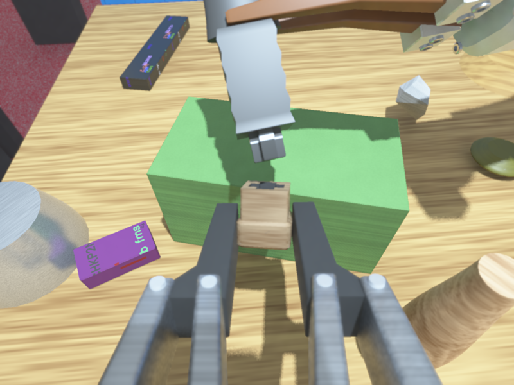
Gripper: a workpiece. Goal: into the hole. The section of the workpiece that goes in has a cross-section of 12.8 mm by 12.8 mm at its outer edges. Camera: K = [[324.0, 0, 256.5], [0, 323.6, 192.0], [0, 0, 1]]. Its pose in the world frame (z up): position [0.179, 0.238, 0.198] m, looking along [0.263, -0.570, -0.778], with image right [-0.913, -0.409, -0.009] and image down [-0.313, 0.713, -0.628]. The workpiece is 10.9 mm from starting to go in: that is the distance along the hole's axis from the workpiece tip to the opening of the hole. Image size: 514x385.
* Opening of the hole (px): [266, 185]
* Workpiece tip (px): [270, 160]
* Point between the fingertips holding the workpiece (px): [227, 25]
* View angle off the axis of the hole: 78 degrees
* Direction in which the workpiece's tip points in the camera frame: [0.20, 0.98, 0.05]
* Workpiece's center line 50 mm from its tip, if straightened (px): [273, 24]
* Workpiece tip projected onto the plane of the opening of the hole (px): [269, 186]

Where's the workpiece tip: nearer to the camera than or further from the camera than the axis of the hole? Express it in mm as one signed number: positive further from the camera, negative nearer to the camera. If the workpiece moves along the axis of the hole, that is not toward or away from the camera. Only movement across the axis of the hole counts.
-1.9

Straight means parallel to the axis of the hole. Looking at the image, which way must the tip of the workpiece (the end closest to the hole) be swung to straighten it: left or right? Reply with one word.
left

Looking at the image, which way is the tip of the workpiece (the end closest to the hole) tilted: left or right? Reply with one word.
right

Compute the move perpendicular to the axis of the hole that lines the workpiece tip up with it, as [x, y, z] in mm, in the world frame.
[1.6, -1.0, -1.2]

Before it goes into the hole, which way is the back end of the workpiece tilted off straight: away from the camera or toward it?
The back end is tilted 9° away from the camera.

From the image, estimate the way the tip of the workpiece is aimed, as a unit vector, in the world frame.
[-0.48, 0.58, -0.66]

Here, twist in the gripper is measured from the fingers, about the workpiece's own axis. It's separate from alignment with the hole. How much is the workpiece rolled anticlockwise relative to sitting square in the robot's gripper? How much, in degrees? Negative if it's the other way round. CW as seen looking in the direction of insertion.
1

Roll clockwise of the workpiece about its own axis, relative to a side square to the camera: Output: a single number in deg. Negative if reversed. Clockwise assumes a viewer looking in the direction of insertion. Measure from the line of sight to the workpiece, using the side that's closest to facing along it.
-5

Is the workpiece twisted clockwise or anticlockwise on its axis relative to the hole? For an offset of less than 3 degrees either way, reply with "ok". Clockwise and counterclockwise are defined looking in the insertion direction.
Anticlockwise

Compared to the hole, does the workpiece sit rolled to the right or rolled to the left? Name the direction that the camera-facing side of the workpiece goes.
Right
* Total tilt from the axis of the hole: 16 degrees
